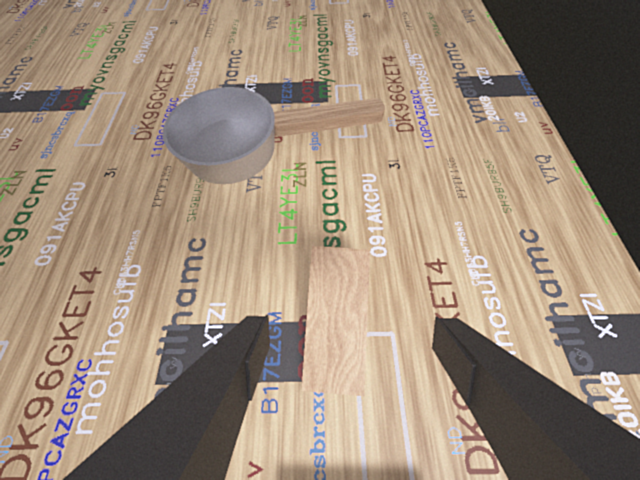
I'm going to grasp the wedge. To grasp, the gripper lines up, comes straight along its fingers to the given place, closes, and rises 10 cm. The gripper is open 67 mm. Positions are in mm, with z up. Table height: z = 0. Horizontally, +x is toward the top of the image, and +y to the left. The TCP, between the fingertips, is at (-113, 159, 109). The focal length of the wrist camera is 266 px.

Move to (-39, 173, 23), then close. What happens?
A finger hits the wedge on the way in.
